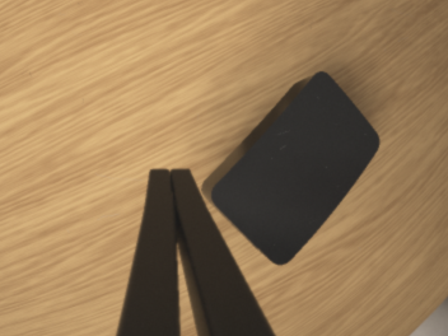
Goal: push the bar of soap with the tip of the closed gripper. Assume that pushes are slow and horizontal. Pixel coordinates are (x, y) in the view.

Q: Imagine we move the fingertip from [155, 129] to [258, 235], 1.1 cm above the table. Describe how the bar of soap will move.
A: It slides, and turns counterclockwise by about 40° (seen from above).
